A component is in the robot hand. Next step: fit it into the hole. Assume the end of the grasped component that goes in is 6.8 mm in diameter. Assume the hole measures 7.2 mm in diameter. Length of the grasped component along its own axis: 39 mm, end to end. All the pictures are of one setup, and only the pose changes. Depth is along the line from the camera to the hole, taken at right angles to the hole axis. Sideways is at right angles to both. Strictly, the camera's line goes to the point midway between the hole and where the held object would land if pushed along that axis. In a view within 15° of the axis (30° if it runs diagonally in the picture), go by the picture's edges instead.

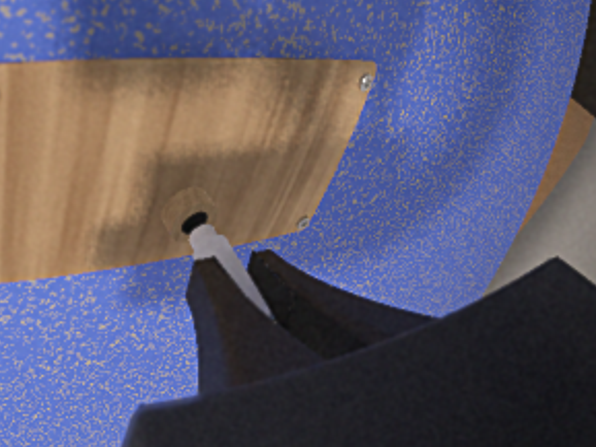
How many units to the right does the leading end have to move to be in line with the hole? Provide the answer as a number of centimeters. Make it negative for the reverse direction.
0.0
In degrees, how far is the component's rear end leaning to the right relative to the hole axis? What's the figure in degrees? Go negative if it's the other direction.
0
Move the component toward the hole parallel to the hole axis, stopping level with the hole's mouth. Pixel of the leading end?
[194, 223]

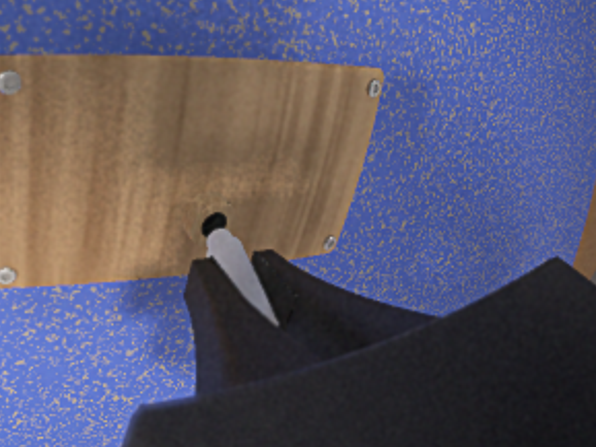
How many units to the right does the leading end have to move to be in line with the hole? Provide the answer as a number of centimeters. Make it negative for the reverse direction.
0.1
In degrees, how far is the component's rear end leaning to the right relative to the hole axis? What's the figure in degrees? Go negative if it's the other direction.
-8
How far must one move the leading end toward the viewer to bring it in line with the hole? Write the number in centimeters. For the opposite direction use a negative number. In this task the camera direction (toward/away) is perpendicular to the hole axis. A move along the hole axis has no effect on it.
0.1
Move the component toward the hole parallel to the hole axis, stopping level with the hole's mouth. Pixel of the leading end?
[212, 231]

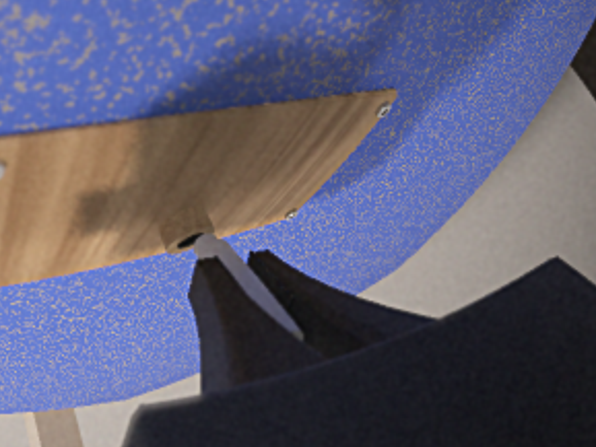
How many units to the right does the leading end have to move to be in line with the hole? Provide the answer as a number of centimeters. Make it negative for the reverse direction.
-0.3
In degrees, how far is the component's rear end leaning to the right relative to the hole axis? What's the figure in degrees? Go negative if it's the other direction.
10
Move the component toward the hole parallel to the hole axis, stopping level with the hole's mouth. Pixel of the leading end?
[202, 237]

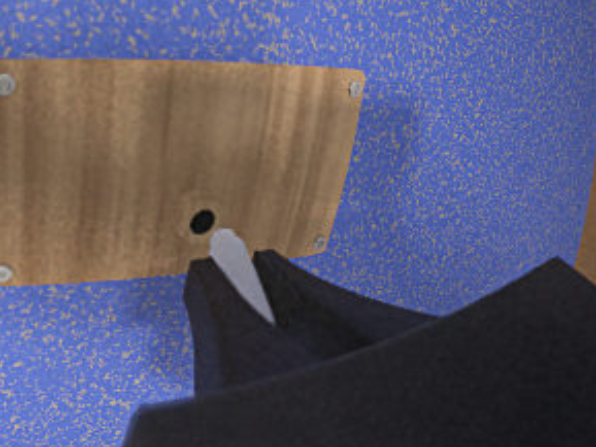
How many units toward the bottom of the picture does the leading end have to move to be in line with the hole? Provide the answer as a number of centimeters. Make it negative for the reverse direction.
0.1
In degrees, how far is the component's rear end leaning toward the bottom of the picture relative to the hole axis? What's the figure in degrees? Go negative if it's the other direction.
13
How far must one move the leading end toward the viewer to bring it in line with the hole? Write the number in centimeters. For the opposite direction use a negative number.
0.1
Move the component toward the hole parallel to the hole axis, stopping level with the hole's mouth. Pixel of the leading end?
[207, 222]

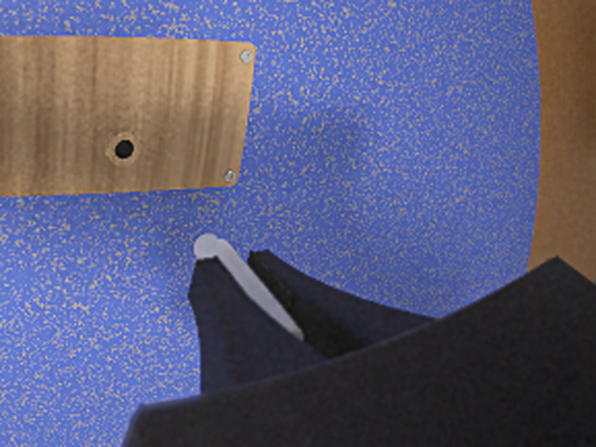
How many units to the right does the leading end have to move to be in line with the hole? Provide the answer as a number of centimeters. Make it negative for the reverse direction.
0.0
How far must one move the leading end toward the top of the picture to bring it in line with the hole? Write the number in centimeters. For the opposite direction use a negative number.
0.0
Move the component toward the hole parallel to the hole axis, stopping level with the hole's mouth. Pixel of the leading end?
[124, 149]

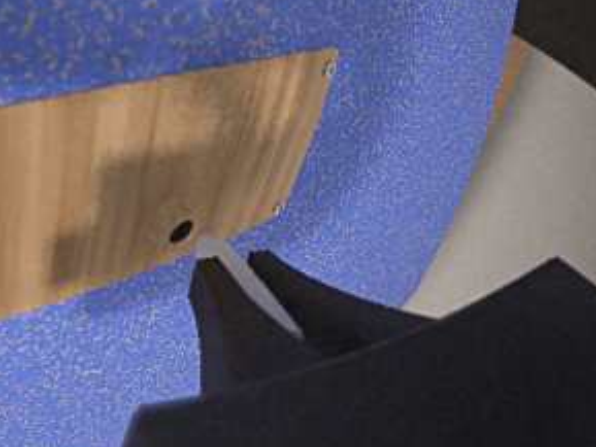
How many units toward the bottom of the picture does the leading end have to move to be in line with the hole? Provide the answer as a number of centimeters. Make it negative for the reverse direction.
0.2
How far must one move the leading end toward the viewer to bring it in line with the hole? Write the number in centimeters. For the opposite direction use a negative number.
0.3
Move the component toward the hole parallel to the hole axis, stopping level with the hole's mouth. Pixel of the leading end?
[192, 229]

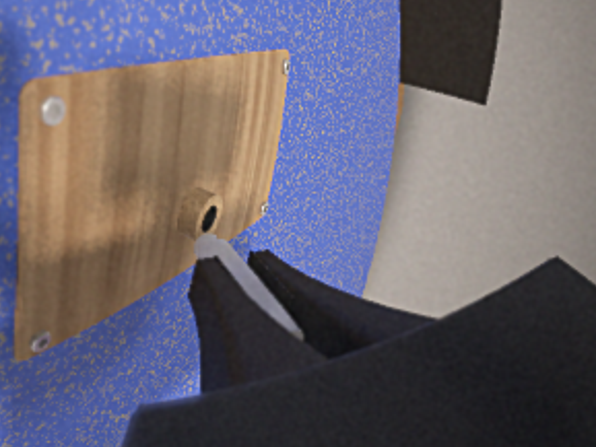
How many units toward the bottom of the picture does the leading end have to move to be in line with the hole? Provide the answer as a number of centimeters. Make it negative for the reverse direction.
-0.6
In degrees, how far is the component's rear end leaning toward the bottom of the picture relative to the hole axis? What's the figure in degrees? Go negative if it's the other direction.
16
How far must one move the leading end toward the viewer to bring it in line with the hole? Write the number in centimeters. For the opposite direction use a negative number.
-0.5
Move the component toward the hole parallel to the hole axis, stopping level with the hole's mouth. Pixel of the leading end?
[191, 238]

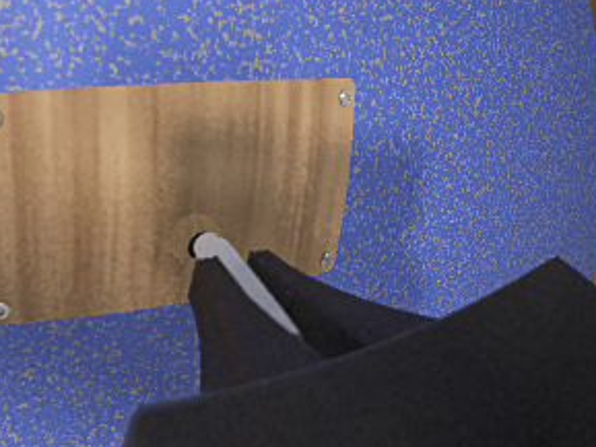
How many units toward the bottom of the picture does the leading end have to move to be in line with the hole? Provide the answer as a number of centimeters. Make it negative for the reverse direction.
0.1
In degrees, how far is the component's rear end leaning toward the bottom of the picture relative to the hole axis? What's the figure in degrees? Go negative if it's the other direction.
7
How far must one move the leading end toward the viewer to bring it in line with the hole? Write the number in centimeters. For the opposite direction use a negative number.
-0.2
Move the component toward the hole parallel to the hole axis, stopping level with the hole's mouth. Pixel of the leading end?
[198, 237]
